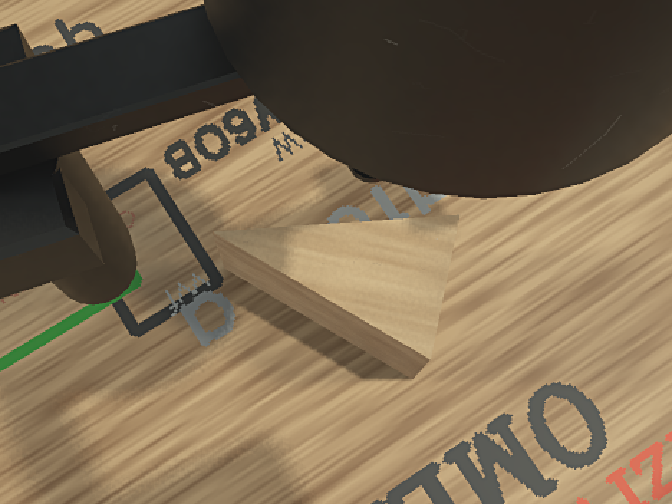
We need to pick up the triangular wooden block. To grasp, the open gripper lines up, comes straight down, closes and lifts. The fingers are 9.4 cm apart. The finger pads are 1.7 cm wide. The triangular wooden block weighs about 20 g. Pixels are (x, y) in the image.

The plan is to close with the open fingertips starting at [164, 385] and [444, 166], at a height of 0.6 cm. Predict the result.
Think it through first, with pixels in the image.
Way in: clear.
The fingers overlap it by 2.7 cm from their tips.
Width at the pads: 1.9 cm
Once gripped, the pads press on it about 20° from head-on.
Weight: about 20 g
Center of mass: [362, 284], 1.4 cm horizontally from the middle of where it's gripped
The pads can hold that.
Answer: It's held firmly, and lifts cleanly.
